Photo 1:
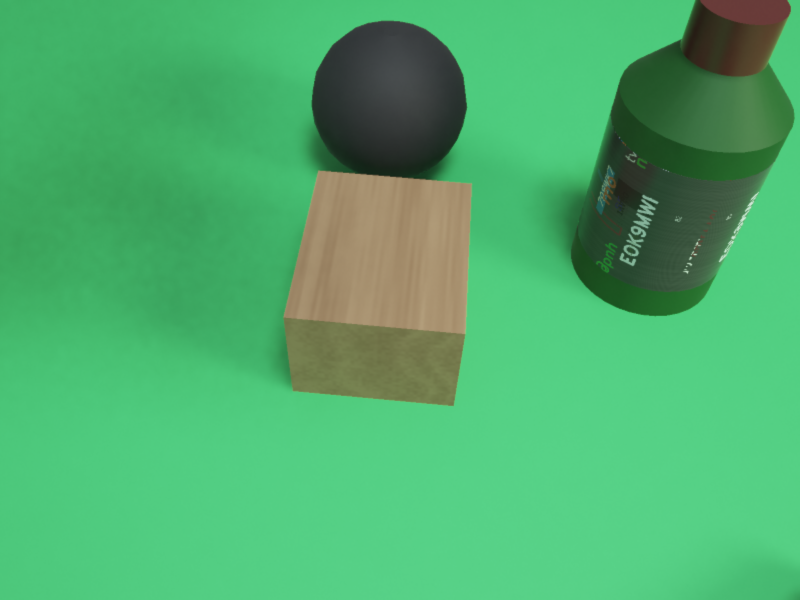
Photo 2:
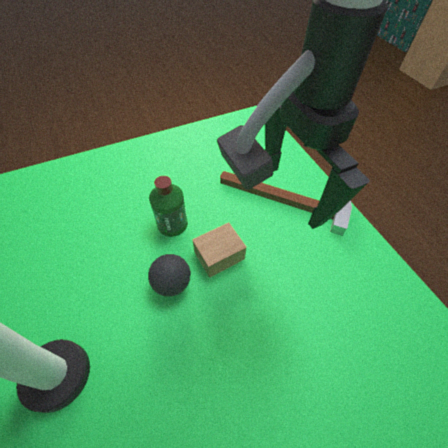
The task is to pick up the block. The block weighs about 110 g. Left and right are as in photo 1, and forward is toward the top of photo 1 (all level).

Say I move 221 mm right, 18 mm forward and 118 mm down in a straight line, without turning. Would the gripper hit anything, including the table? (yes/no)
no
